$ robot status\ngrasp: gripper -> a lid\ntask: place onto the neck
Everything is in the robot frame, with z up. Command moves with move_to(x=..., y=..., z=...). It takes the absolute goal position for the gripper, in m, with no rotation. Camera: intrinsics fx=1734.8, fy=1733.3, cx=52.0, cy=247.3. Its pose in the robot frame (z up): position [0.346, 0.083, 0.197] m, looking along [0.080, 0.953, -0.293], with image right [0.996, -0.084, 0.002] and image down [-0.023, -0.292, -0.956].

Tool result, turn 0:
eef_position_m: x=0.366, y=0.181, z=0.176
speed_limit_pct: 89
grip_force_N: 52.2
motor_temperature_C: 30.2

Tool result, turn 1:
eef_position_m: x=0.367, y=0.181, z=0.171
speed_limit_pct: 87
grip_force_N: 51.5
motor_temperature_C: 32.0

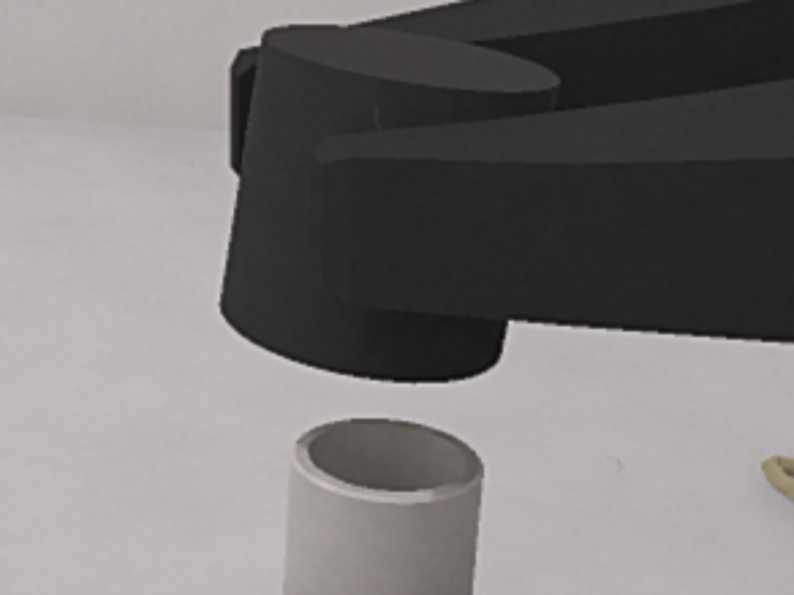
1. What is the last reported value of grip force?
51.5 N

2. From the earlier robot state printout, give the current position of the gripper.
x=0.367, y=0.181, z=0.171
